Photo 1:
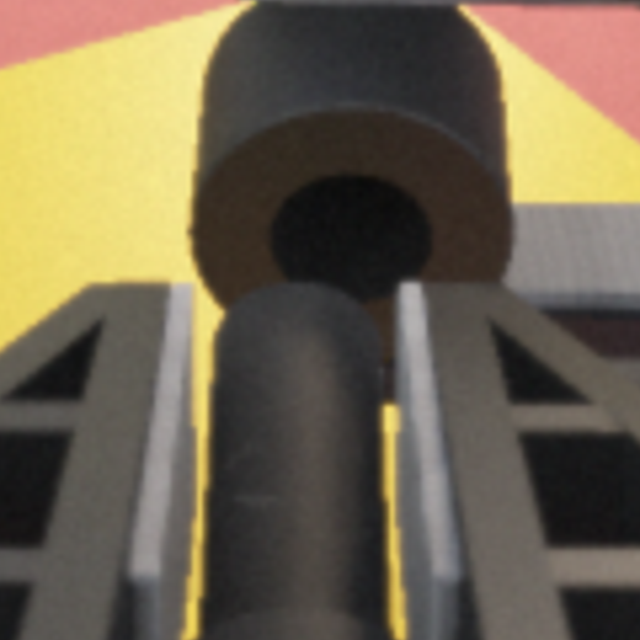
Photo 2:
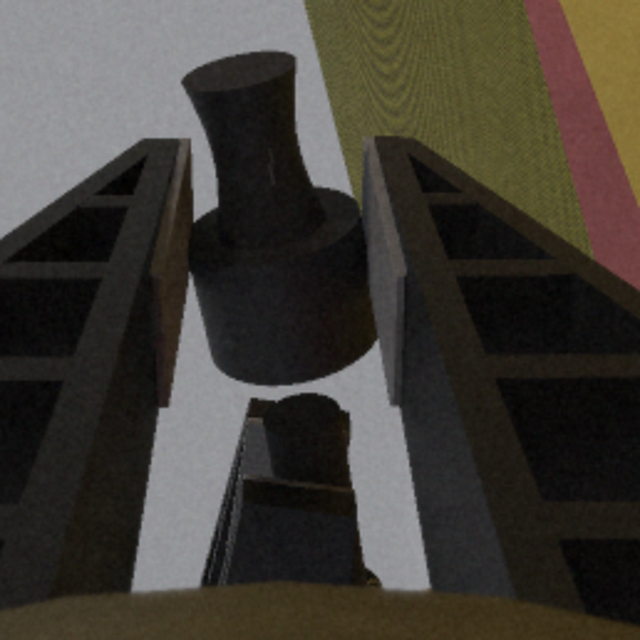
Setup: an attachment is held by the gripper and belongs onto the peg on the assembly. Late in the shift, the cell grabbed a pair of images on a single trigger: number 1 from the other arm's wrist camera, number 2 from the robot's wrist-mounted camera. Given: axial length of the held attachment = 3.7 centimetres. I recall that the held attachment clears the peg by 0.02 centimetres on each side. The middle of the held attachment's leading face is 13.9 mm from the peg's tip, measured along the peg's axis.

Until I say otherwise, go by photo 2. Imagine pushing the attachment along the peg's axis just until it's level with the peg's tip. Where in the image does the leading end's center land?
(310, 428)
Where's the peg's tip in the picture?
(301, 414)
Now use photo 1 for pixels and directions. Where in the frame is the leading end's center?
(350, 240)
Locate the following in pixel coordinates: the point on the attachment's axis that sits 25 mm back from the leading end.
(353, 40)
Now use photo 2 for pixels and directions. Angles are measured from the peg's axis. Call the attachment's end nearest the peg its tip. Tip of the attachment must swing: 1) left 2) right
1
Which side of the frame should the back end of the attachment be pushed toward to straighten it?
Right
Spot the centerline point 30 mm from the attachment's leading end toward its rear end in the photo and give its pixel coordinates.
(250, 125)
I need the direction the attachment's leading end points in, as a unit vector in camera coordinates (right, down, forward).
[0.19, 0.91, 0.36]
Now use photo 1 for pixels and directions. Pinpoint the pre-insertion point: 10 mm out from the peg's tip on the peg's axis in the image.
(296, 259)
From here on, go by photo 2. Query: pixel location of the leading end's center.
(295, 338)
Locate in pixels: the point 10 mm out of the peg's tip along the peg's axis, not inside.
(291, 351)
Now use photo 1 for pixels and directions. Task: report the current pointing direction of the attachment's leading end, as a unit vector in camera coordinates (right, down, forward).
[-0.01, 0.63, -0.78]
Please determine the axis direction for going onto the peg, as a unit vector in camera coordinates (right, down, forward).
[0.01, 0.60, -0.80]
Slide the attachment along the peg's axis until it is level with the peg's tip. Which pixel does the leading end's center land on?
(354, 366)
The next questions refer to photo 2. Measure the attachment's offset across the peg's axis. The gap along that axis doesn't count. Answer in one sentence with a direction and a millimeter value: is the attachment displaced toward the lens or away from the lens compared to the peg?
It is displaced 3.8 mm toward the lens.
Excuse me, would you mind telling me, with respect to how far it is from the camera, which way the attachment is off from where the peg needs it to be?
Too near the camera
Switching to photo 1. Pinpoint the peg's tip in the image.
(296, 351)
